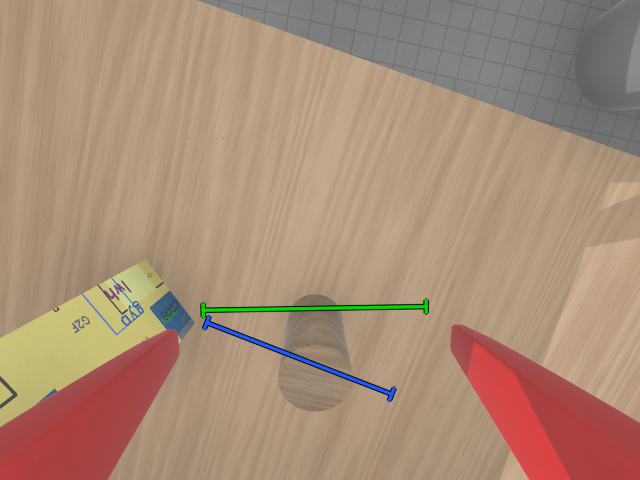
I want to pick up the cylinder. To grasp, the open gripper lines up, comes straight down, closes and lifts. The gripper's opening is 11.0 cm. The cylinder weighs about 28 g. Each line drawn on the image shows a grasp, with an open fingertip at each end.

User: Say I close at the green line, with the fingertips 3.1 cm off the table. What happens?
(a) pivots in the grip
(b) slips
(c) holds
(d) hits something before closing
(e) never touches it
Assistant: b

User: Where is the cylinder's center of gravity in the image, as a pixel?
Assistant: (315, 344)
